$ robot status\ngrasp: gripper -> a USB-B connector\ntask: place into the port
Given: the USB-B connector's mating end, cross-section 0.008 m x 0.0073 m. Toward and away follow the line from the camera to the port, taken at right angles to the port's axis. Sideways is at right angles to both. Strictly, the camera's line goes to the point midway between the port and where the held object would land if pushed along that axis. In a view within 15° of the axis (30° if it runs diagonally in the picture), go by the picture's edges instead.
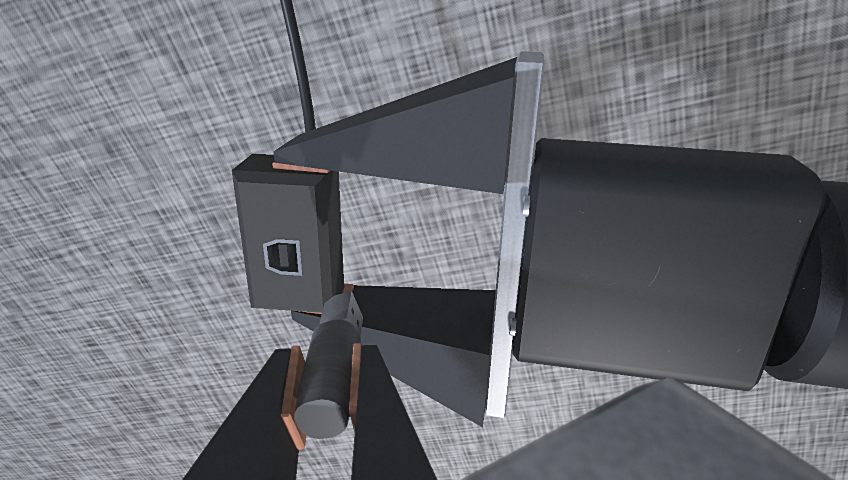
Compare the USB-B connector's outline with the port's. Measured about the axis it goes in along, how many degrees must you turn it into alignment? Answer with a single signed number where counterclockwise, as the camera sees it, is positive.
-19 degrees

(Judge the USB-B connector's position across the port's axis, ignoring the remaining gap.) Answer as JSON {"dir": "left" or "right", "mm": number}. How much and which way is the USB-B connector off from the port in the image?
{"dir": "right", "mm": 19.2}

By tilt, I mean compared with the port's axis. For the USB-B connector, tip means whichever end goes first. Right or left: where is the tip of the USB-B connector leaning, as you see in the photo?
left

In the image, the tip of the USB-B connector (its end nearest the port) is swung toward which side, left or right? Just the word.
left
